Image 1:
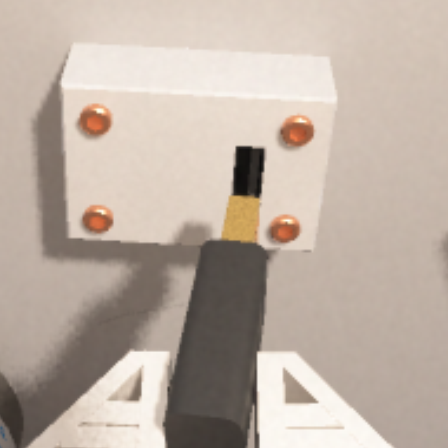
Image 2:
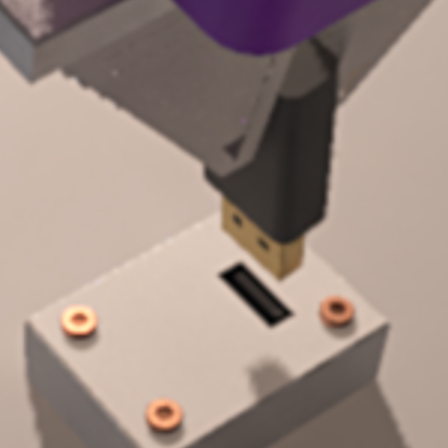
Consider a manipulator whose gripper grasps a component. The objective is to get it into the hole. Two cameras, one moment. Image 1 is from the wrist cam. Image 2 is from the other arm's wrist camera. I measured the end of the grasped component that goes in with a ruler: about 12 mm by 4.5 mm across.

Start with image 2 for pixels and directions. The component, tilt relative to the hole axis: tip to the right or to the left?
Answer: Right
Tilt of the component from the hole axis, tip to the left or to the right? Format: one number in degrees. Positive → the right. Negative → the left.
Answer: +4
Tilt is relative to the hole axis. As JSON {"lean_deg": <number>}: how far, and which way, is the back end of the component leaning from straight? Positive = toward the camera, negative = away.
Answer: {"lean_deg": 6}
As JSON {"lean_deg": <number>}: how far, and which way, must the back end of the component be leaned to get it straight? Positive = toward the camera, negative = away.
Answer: {"lean_deg": -6}
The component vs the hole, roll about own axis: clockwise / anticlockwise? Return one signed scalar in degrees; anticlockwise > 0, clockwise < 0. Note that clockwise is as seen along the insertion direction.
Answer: +3
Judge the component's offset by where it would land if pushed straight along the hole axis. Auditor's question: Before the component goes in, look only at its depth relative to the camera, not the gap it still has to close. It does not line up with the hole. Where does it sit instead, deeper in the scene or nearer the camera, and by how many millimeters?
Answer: Nearer the camera, 1.0 mm
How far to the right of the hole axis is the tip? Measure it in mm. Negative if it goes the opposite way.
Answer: -0.1
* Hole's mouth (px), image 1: (247, 178)
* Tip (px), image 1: (243, 226)
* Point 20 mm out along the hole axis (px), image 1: (250, 263)
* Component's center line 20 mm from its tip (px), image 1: (226, 325)
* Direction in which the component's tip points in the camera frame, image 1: [0.13, -0.52, 0.84]
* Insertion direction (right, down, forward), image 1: [0.00, -0.51, 0.86]
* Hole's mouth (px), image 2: (255, 294)
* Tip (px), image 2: (262, 247)
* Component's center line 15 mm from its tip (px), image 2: (264, 180)
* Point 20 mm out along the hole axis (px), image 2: (270, 199)
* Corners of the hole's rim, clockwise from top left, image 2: (215, 274), (241, 259), (296, 314), (270, 329)
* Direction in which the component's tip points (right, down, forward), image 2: [0.06, 0.54, 0.84]
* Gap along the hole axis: 11.4 mm
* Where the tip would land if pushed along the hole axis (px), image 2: (254, 299)
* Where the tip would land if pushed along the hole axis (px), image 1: (242, 181)
